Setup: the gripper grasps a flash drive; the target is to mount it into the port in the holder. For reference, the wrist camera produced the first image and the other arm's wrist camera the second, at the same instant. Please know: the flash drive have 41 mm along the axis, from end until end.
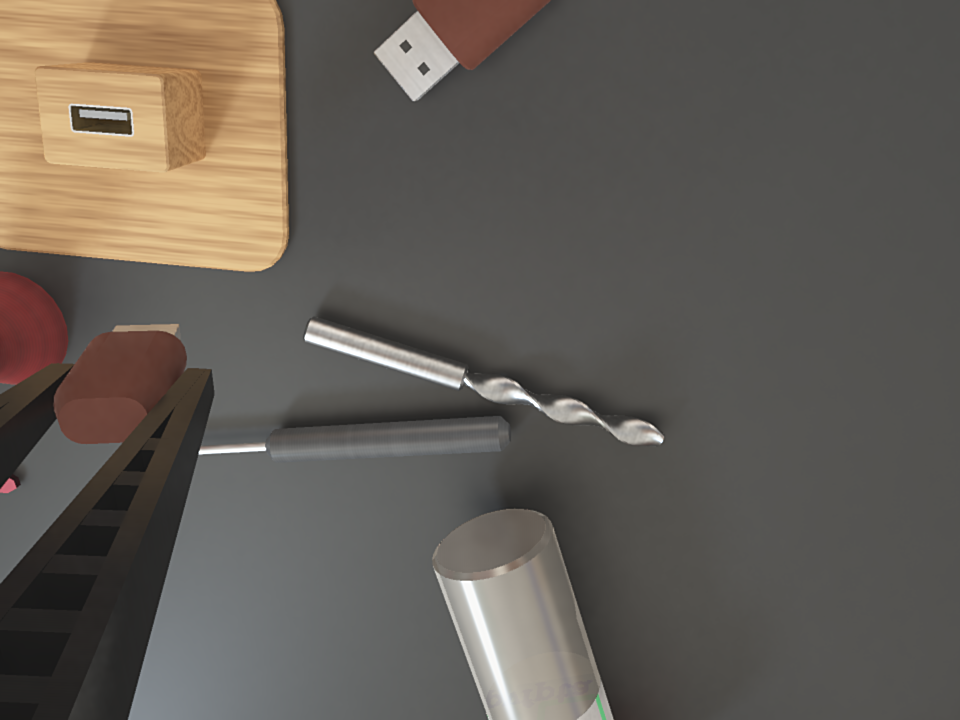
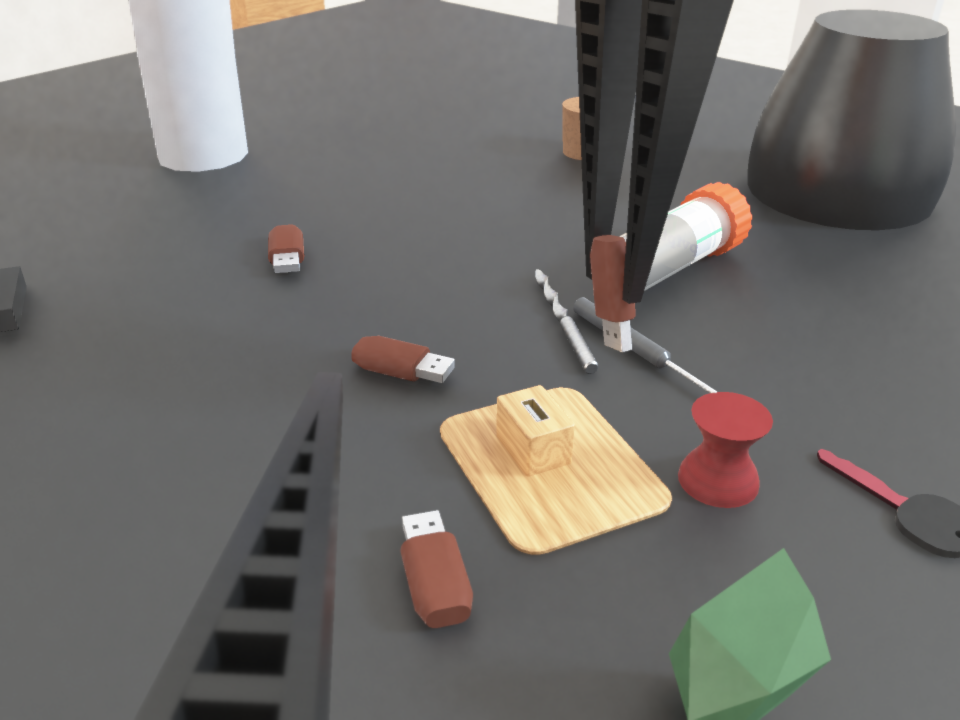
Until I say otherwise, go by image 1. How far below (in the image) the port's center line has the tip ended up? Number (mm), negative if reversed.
40

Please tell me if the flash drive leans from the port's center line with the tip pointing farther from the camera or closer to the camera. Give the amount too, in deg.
16° farther

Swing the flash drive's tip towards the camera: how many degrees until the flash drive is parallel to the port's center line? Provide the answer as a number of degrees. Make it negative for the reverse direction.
16

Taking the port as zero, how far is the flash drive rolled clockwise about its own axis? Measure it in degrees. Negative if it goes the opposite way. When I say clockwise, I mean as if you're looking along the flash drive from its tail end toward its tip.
-1

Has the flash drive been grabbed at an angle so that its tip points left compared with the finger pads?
yes

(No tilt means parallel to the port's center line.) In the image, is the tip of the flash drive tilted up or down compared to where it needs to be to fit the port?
up

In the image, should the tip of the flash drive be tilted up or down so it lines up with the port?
down
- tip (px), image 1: (148, 335)
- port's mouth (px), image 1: (101, 120)
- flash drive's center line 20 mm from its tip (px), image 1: (129, 372)
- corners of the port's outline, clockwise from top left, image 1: (70, 105), (130, 109), (132, 135), (72, 130)
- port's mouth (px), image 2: (535, 410)
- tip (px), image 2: (618, 347)
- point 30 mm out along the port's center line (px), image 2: (538, 337)
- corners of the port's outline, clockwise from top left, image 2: (521, 402), (533, 398), (549, 418), (537, 421)
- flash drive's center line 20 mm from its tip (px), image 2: (613, 295)
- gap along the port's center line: 9 mm
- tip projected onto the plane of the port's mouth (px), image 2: (615, 367)
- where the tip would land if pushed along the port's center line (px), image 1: (169, 321)

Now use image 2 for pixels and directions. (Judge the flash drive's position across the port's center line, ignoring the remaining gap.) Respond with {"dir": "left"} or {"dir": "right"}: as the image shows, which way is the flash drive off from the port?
{"dir": "right"}

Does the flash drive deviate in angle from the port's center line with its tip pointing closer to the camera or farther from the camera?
closer

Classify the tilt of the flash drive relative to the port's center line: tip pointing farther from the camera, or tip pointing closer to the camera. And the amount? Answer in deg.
15° closer
